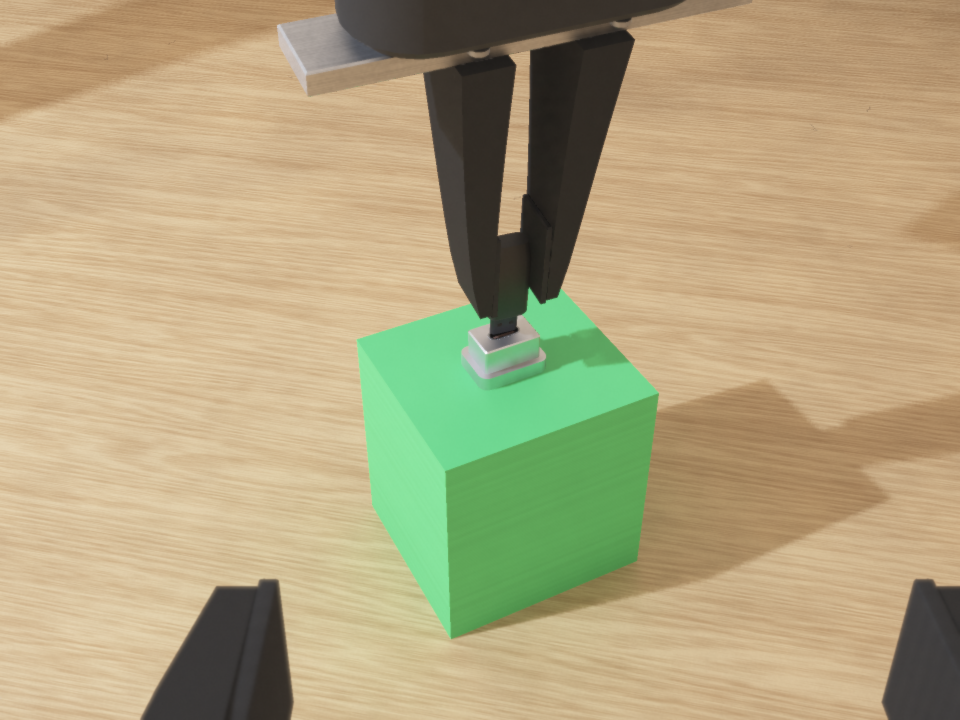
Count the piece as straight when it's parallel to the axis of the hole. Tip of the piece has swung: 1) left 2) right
1
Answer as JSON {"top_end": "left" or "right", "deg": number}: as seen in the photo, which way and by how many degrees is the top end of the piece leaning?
{"top_end": "right", "deg": 3}
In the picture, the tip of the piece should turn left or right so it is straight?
right
